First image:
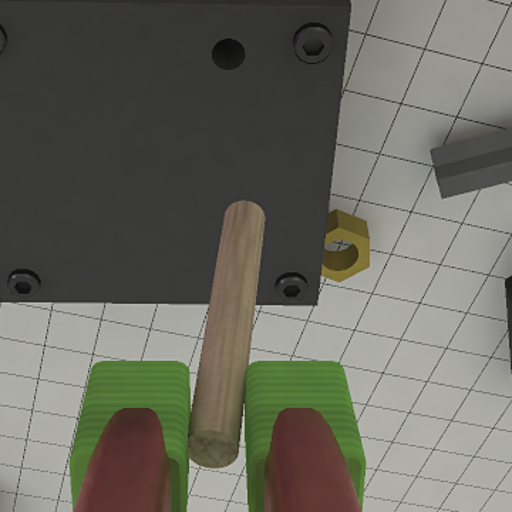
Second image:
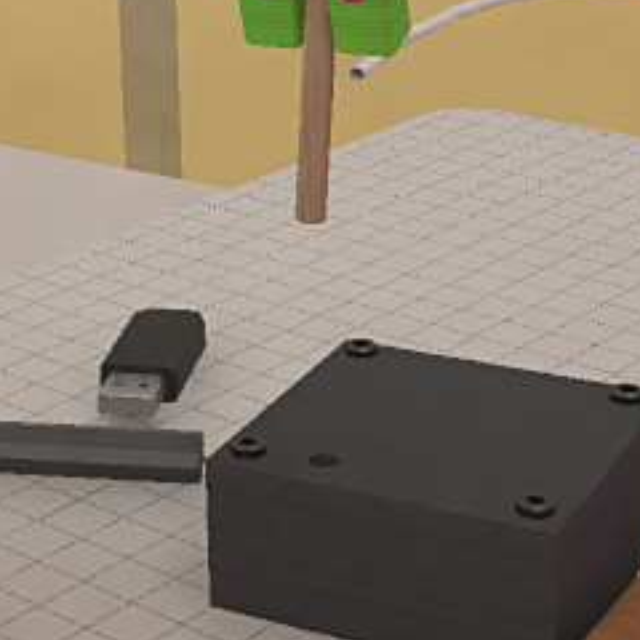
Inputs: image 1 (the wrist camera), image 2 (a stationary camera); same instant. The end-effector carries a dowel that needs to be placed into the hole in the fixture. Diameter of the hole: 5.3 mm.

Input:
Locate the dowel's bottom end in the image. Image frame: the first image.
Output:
x=244, y=218

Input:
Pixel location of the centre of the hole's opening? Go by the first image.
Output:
x=228, y=54

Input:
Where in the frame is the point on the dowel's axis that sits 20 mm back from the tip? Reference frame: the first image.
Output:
x=230, y=316

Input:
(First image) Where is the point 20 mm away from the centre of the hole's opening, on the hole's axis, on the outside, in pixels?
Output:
x=229, y=121

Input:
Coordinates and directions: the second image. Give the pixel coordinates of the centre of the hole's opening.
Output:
x=324, y=460

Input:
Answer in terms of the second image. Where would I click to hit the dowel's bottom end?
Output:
x=310, y=218

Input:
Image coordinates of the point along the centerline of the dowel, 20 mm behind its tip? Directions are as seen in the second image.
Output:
x=316, y=105

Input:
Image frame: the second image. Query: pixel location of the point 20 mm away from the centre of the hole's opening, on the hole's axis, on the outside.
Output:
x=322, y=350

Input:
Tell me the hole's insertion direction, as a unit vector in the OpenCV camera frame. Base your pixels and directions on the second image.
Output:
[0.06, 0.96, 0.26]

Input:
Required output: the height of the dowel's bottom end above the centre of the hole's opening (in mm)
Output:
43.2

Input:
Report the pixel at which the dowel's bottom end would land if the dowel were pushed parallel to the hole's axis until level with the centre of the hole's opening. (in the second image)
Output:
x=314, y=458

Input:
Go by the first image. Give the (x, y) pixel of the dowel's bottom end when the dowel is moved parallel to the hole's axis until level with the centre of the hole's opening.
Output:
x=239, y=54

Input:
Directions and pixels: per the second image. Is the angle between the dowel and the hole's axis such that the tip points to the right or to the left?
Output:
left

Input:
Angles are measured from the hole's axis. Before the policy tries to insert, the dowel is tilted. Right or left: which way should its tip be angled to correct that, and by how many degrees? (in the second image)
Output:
Right, 3.7 degrees

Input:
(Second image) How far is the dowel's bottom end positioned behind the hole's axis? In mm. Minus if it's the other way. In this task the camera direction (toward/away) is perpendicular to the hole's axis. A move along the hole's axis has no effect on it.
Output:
0.6

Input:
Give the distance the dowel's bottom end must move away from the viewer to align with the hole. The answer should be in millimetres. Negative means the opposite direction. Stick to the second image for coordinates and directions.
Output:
-0.6

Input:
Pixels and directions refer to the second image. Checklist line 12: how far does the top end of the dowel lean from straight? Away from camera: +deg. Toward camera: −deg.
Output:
-5.6°

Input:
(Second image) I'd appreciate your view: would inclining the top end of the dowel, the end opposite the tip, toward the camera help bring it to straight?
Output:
No

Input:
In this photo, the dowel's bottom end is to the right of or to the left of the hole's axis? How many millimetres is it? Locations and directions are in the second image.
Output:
1.6 mm left

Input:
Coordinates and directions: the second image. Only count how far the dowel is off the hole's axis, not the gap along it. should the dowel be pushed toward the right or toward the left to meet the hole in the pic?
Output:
toward the right
